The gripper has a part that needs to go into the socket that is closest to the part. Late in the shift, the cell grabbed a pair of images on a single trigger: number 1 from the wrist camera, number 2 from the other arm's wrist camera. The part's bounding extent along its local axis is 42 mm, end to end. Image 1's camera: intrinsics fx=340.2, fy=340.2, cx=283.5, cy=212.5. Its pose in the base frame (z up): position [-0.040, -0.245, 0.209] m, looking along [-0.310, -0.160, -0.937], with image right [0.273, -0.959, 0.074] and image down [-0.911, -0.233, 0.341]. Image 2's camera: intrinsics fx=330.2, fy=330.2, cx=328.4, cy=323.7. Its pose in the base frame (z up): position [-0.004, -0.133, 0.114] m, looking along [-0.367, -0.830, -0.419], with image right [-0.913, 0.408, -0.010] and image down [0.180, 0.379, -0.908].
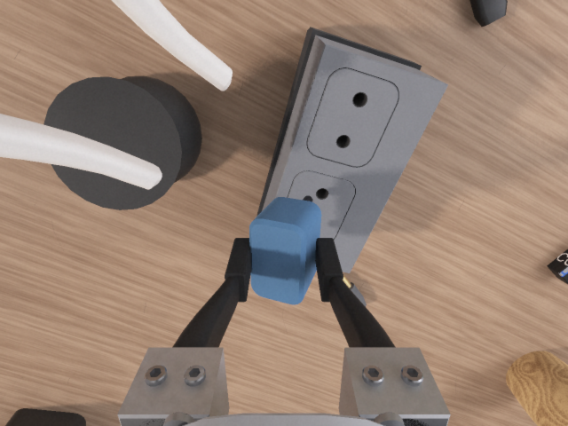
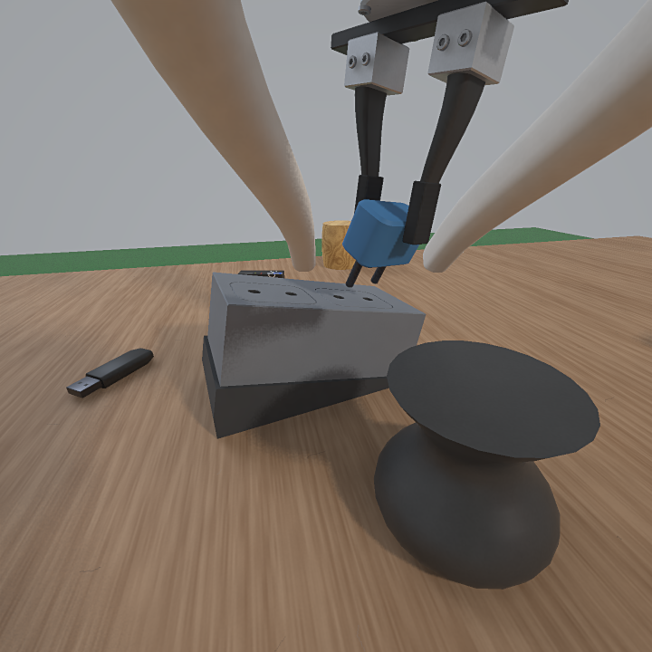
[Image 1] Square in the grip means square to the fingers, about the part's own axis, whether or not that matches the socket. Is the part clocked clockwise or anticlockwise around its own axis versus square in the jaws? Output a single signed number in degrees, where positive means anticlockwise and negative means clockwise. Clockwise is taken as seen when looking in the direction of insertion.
-1
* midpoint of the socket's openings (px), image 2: (353,298)
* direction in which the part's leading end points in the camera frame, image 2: [-0.33, 0.72, 0.61]
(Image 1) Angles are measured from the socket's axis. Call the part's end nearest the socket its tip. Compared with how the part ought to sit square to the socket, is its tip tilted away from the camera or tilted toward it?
Away from the camera
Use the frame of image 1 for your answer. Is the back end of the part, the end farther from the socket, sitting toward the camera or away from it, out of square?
Toward the camera
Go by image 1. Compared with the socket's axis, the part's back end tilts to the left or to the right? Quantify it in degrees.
left, 19°
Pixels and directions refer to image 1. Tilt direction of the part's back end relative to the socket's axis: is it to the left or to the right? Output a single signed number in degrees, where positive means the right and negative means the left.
-19
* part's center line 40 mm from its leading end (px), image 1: (277,262)
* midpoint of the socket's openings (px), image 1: (315,209)
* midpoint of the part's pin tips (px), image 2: (361,283)
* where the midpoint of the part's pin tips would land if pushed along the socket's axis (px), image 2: (357,300)
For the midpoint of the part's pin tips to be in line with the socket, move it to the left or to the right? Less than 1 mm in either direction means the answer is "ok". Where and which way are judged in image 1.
right
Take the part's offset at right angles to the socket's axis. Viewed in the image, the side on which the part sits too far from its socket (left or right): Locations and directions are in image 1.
Left
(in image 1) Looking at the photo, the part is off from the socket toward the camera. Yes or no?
Yes
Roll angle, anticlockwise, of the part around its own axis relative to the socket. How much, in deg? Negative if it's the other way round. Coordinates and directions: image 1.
16
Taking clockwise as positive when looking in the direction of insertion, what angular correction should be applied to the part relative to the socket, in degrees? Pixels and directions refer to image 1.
16°
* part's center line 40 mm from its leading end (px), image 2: (395,215)
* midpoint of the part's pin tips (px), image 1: (307,217)
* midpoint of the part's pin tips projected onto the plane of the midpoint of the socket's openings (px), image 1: (306,207)
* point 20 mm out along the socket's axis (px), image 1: (319,233)
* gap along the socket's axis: 10 mm
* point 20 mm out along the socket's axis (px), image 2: (361,263)
